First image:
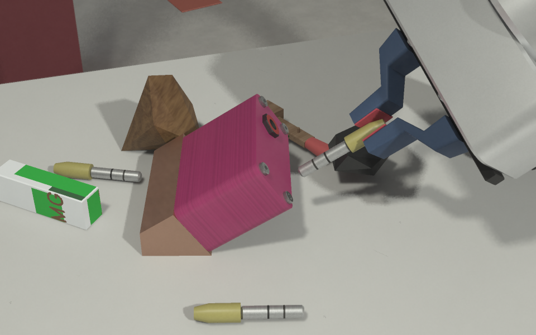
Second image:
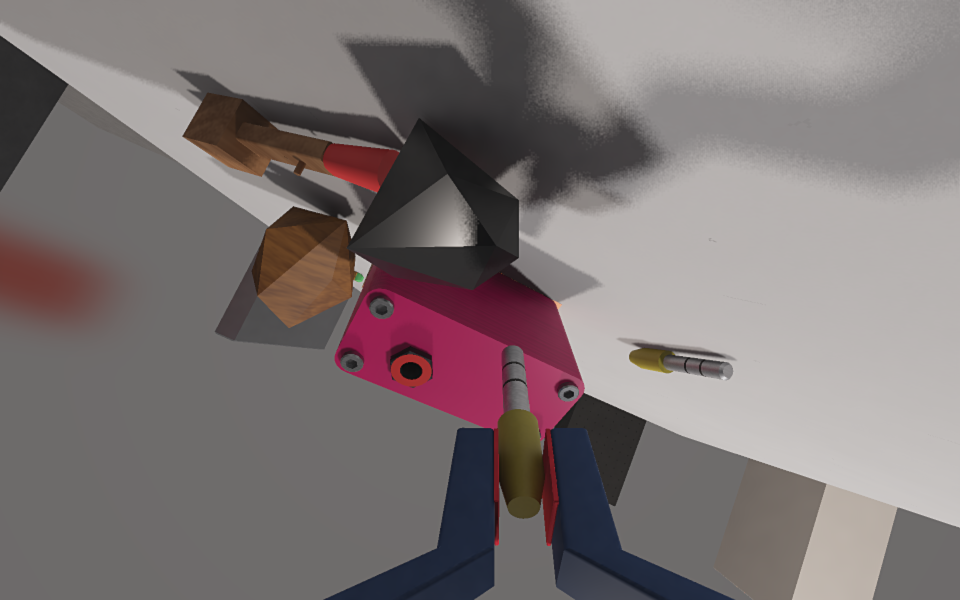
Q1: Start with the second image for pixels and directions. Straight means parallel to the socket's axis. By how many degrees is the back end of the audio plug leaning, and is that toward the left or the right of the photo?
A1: 3°, toward the left.

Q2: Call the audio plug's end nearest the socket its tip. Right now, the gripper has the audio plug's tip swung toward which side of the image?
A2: Right

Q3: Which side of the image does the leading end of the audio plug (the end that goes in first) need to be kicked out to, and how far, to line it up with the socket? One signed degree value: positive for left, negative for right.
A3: 3°

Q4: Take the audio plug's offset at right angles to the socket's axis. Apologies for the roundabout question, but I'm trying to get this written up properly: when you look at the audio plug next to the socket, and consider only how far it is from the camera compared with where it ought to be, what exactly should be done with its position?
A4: Move it farther from the camera

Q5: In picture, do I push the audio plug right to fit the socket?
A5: No

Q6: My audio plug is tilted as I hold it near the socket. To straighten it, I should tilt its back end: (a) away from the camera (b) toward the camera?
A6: a

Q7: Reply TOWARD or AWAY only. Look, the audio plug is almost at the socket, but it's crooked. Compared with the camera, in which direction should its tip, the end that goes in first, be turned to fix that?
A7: TOWARD

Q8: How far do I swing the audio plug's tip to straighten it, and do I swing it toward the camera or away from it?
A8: 3°, toward the camera
